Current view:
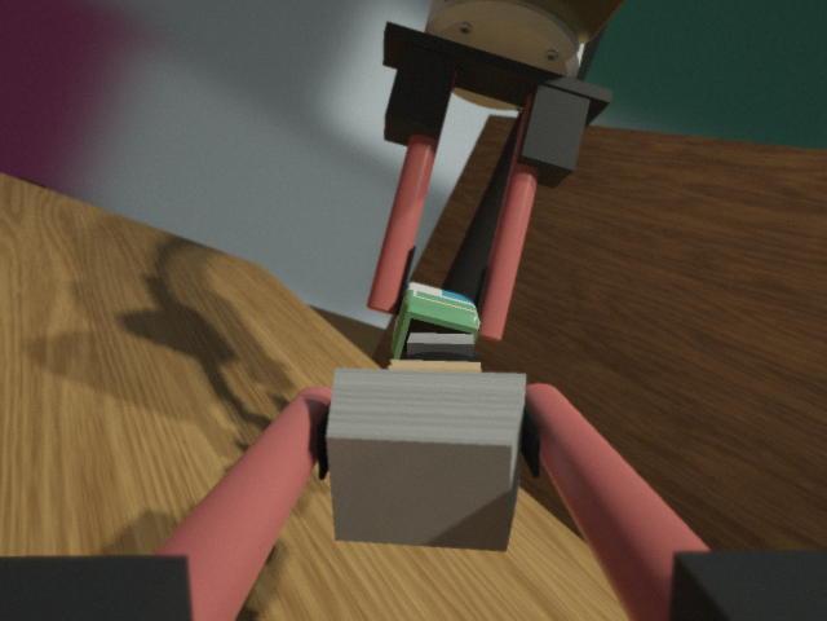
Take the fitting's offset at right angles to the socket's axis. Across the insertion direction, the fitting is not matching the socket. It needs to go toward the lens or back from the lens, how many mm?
Back from the lens, 5 mm.
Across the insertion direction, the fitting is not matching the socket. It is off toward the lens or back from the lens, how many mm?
Toward the lens, 5 mm.
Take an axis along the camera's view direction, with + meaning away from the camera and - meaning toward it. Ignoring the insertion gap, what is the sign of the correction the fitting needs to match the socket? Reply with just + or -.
+
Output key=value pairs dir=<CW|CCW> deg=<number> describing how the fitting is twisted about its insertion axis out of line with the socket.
dir=CCW deg=16
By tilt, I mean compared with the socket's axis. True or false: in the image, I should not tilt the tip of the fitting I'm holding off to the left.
False
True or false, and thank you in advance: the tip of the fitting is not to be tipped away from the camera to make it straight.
True
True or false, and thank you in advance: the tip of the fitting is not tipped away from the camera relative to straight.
False
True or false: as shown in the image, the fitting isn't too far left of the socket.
True
